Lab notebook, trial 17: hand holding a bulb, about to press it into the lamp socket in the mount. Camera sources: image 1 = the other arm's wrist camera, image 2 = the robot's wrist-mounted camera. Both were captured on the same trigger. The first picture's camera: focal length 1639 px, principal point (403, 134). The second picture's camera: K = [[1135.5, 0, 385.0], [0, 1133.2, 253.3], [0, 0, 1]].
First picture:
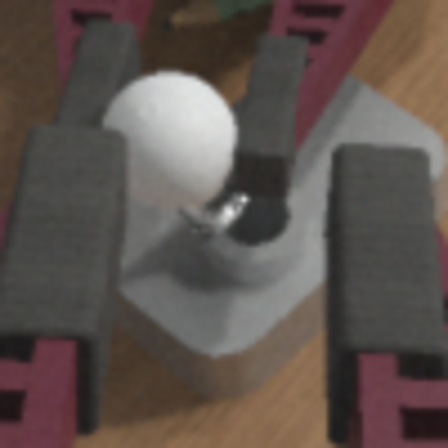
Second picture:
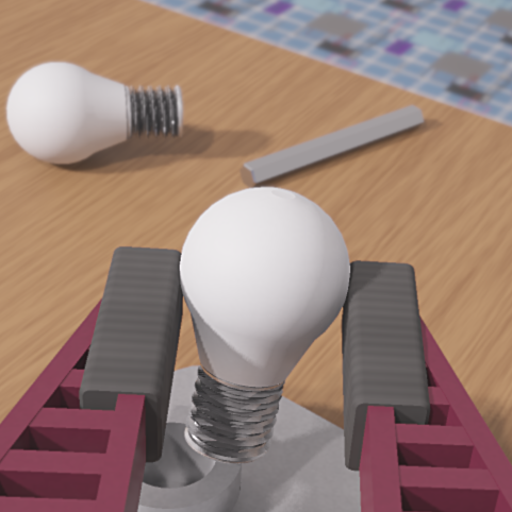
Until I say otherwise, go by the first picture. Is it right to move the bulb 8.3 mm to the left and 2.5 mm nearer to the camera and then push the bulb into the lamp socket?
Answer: No. That move goes the wrong way. Tilt the bulb's top 12 degrees to the right and 12 degrees further from the camera, pivoting on its lower end. Move the bulb 8.3 mm to the right and 2.5 mm nearer to the camera. Then guide it straight in.
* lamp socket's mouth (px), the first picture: (255, 217)
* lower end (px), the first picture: (212, 203)
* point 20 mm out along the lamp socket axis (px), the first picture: (247, 156)
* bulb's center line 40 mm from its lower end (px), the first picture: (152, 116)
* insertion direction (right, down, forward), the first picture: [0.01, 0.64, 0.77]
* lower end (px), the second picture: (226, 441)
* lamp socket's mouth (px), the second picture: (170, 454)
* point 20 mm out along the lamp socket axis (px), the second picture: (172, 359)
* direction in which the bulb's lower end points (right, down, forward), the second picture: [-0.24, 0.91, 0.33]
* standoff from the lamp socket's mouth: 3.5 mm
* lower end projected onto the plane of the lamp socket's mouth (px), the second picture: (225, 457)
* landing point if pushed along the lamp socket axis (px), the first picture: (214, 213)

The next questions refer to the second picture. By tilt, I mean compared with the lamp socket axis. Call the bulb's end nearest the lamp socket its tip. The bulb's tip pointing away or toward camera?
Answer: toward

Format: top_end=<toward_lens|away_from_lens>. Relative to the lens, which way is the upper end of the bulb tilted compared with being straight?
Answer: top_end=away_from_lens
